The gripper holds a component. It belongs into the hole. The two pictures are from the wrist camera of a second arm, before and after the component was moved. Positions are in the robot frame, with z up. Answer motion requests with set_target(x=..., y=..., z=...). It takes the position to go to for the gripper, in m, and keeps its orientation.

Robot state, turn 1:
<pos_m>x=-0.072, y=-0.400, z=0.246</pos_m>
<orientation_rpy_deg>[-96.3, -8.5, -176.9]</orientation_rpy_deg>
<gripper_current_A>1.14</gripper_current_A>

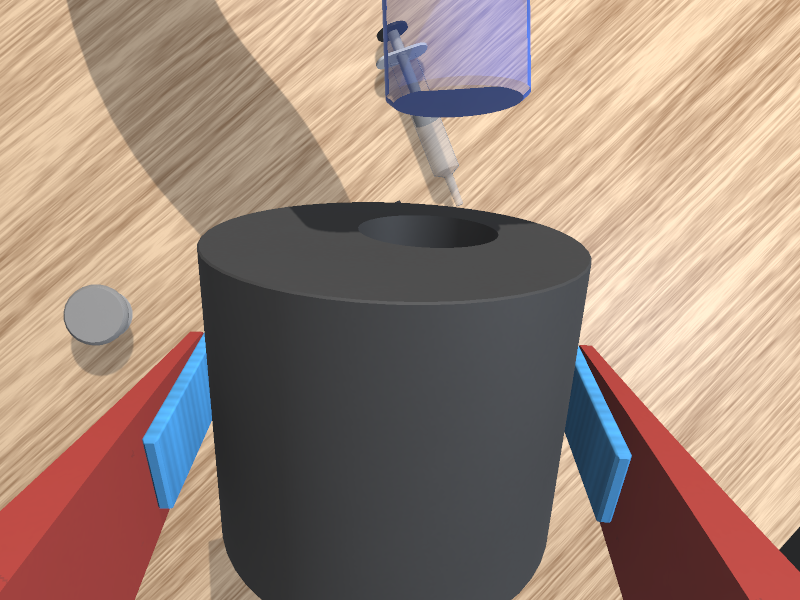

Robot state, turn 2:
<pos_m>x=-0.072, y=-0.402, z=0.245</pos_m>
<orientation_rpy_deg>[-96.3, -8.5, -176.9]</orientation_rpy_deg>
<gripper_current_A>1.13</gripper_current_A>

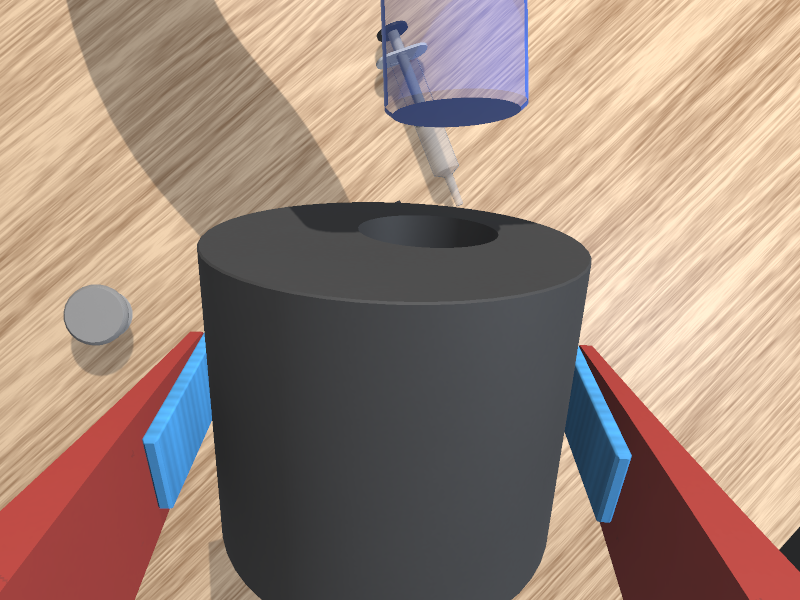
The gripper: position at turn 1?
x=-0.072, y=-0.400, z=0.246

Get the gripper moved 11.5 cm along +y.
set_target(x=-0.072, y=-0.287, z=0.245)
